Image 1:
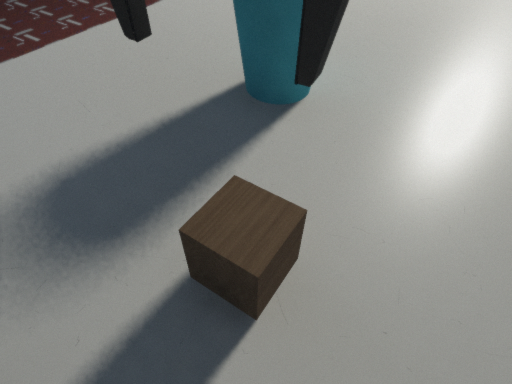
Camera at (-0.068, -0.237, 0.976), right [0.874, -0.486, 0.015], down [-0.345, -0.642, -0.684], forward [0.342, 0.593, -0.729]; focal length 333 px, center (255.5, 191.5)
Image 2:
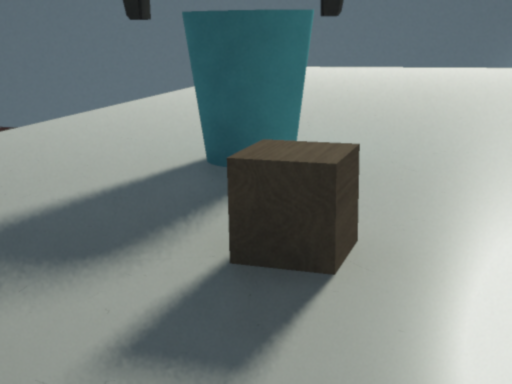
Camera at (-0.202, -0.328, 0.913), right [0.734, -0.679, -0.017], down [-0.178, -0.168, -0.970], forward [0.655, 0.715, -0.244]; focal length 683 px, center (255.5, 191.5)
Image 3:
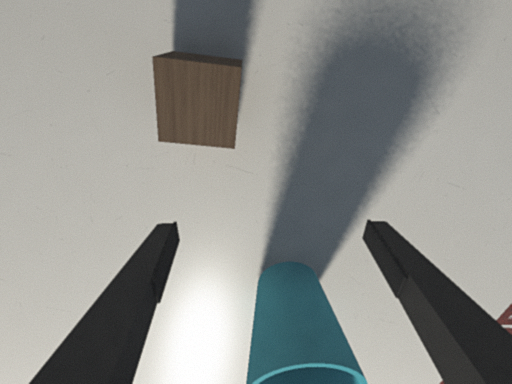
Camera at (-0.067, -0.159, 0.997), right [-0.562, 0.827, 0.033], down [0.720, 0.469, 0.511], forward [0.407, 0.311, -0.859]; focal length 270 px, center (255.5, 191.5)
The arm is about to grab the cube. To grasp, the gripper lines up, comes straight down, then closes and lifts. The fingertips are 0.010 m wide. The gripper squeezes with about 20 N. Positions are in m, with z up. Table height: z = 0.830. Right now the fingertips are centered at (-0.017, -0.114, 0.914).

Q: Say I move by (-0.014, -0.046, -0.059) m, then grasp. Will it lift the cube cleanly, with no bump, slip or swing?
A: Yes.

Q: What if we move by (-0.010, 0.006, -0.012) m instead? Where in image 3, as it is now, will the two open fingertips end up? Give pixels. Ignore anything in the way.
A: (208, 203) and (379, 201)

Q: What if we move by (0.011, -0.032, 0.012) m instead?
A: (67, 234) and (287, 232)

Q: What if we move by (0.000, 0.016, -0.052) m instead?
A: (223, 184) and (349, 184)

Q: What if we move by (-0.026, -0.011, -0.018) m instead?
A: (192, 147) and (375, 147)

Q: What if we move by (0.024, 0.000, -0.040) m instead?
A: (174, 214) and (306, 212)
